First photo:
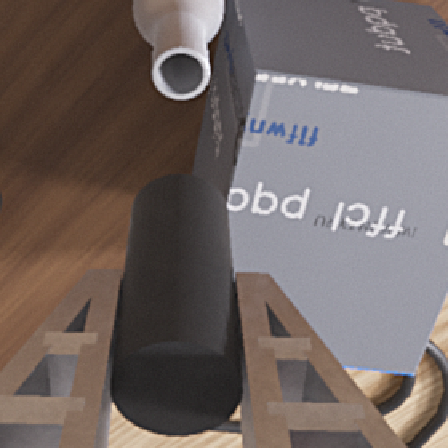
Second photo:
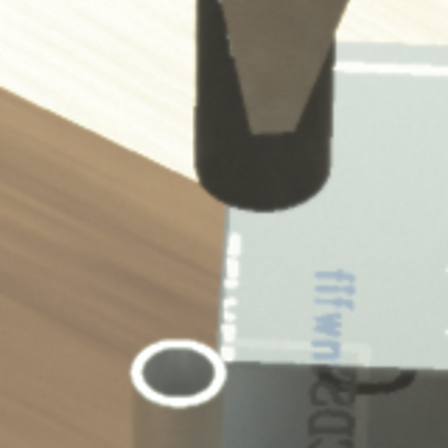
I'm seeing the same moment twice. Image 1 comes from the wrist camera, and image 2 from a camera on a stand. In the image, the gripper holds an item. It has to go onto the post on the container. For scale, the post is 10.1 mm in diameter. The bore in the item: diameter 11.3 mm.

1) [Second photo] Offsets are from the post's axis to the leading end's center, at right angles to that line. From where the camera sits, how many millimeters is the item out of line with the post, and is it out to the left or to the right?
8.5 mm, to the right
